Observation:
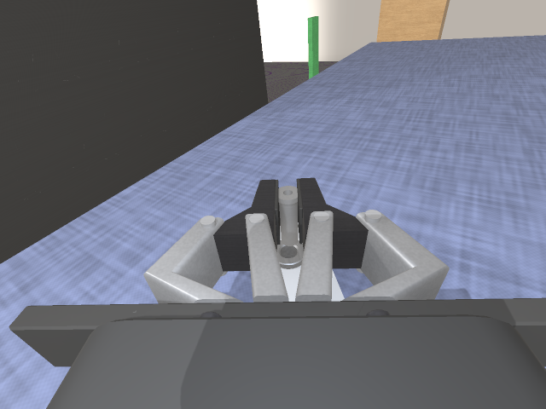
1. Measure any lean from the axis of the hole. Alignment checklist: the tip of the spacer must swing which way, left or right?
right

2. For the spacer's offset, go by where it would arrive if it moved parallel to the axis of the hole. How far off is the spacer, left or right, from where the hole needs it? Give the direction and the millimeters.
1 mm right
